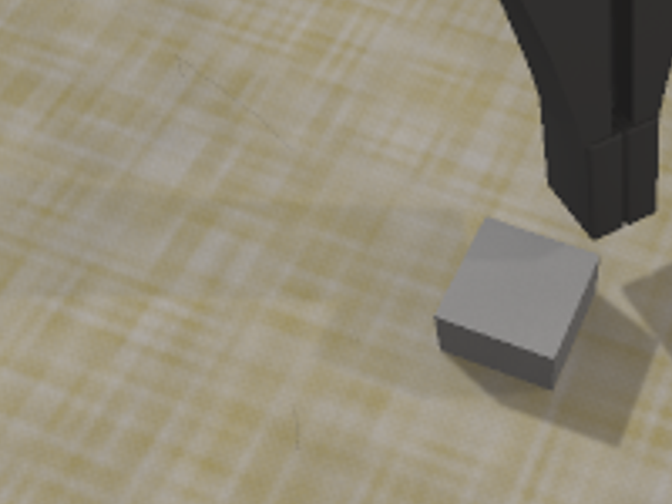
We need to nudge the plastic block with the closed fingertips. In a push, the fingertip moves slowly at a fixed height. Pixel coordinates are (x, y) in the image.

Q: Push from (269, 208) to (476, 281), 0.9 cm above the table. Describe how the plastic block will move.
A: It slides along with almost no turn.
